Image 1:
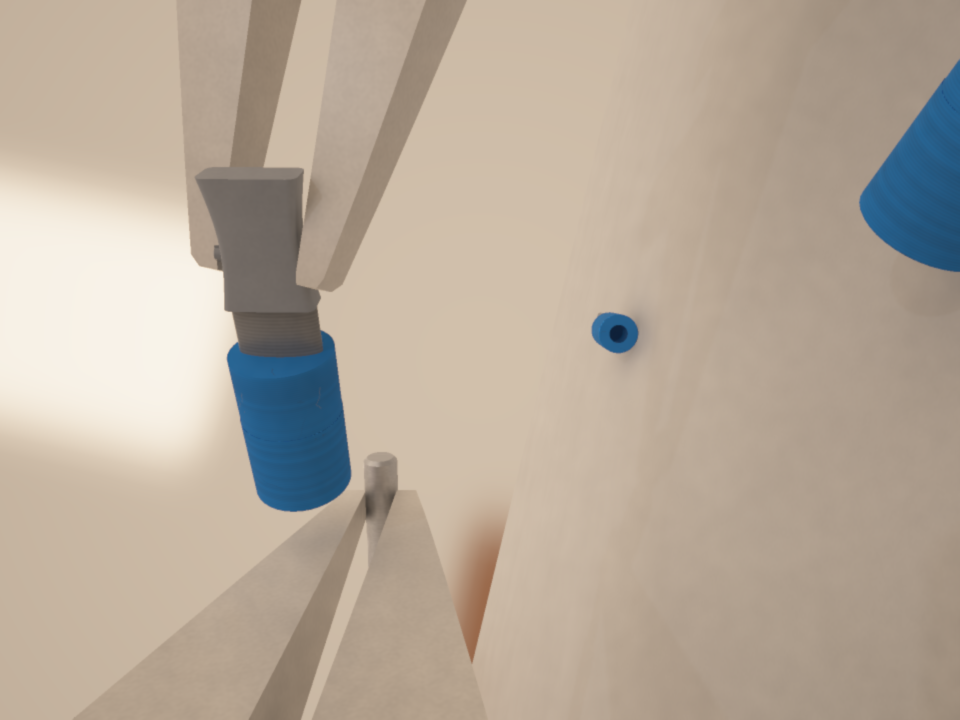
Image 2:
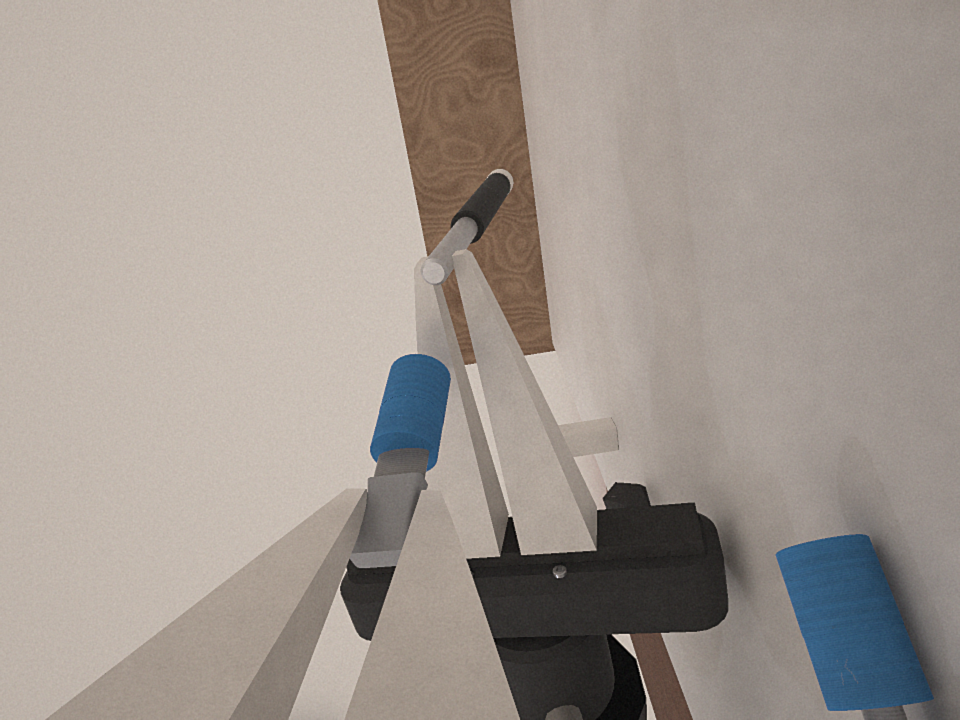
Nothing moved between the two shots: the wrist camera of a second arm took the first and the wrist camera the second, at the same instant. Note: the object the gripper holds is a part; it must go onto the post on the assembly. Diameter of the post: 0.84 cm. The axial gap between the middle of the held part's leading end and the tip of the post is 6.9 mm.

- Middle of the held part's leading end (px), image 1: (304, 479)
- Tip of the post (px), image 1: (380, 456)
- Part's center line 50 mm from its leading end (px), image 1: (263, 245)
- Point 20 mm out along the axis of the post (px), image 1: (377, 379)
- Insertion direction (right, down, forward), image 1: [0.00, 0.97, 0.23]
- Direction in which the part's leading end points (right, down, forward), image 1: [-0.01, 0.85, 0.52]
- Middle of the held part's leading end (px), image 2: (420, 375)
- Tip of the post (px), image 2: (433, 272)
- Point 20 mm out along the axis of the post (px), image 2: (416, 296)
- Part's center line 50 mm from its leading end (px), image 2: (390, 516)
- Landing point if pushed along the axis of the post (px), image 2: (425, 365)
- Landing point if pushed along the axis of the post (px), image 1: (306, 510)
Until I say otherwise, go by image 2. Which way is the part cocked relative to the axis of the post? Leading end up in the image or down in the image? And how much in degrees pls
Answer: Up, 17°
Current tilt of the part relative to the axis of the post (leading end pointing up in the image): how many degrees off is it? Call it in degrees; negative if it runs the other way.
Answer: 17
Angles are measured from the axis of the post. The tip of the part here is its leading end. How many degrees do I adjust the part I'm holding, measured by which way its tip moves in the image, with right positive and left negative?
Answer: 5°
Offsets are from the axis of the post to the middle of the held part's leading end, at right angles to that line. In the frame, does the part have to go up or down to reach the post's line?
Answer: It has to go up in the frame.
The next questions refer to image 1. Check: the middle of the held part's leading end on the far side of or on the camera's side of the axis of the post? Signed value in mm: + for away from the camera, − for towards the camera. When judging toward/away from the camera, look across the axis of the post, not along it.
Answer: -26.1
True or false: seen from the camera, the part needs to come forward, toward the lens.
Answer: False
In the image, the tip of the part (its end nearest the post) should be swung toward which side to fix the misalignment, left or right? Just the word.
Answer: left
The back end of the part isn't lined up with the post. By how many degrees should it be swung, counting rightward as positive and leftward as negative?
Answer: +3°
